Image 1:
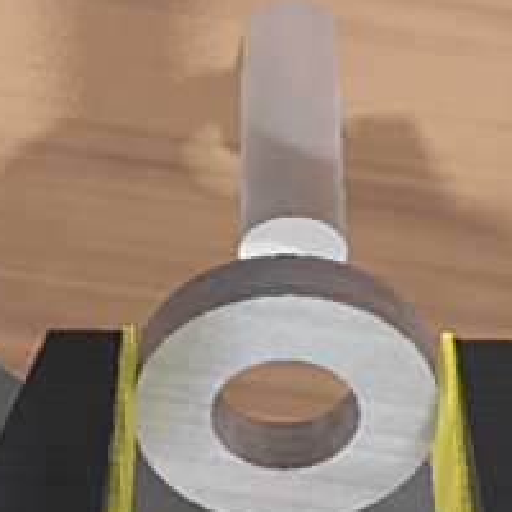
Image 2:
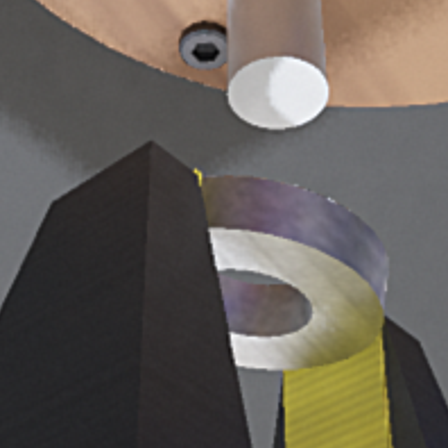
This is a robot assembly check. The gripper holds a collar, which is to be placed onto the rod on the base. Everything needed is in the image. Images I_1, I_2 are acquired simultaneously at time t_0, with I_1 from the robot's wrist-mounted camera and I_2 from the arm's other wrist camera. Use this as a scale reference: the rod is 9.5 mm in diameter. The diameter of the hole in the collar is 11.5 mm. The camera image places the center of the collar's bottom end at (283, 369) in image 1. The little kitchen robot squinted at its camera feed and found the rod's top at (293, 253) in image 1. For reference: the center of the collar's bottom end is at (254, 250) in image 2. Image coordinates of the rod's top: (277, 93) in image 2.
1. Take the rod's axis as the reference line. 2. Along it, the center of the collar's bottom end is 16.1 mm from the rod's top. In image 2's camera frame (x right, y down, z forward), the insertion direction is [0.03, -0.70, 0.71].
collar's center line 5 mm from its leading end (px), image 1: (285, 412)
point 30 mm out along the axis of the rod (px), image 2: (289, 360)
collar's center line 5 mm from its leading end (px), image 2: (247, 300)
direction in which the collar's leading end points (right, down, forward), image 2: [0.18, -0.78, 0.60]
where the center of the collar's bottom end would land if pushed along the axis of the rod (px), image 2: (251, 120)
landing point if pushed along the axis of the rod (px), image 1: (282, 221)
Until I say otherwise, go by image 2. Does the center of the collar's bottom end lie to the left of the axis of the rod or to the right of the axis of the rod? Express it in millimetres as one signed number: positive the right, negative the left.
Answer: -2.6
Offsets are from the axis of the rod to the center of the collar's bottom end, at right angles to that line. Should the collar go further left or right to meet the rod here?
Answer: right
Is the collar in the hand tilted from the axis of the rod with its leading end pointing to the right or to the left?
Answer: right
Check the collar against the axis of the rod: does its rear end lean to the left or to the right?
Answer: left
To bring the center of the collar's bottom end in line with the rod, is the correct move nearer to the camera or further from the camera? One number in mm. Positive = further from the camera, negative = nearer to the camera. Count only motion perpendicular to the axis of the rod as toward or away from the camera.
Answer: -3.5
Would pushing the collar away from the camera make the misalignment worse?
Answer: Yes
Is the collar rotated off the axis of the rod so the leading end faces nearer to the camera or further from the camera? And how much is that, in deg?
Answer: 7° nearer
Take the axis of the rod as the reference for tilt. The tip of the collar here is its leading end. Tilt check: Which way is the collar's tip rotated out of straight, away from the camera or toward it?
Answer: The tip is rotated 7° toward the camera.
